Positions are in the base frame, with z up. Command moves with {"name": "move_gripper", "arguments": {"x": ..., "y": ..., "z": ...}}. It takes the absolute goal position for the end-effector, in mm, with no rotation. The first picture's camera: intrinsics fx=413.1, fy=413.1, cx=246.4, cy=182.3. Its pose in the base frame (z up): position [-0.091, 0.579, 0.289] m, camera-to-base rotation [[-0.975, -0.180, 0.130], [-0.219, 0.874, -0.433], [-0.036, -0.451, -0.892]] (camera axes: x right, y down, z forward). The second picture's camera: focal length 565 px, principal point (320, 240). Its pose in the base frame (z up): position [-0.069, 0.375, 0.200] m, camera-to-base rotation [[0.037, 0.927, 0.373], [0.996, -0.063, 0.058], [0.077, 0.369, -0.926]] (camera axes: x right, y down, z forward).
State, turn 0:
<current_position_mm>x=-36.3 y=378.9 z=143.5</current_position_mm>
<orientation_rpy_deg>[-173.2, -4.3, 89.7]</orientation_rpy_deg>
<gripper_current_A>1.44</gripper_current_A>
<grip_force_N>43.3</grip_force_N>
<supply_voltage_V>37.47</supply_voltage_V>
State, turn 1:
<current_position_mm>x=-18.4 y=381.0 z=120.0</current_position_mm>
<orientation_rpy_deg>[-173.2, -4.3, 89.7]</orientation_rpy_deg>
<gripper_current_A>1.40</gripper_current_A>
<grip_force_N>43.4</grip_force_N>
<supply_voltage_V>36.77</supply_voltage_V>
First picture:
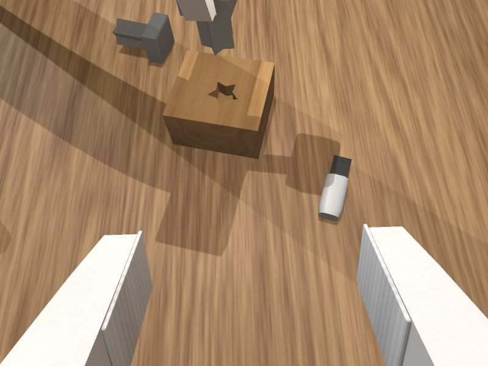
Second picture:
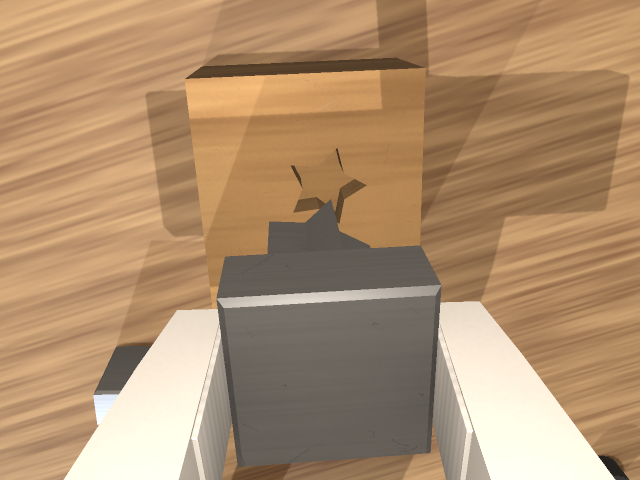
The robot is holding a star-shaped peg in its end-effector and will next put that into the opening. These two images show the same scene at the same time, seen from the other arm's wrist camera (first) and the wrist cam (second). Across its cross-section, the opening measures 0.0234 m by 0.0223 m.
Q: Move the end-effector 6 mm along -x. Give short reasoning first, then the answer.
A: Now at x=-18.4 y=381.0 z=120.0
Move by x=-6.0 y=0.0 z=0.0
x: -18.4 - 6.0 = -24.4
y: 381.0 + 0.0 = 381.0
z: 120.0 + 0.0 = 120.0
So: {"name": "move_gripper", "arguments": {"x": -24.4, "y": 381.0, "z": 120.0}}
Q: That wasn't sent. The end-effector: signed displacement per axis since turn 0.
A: x=17.9 y=2.1 z=-23.5
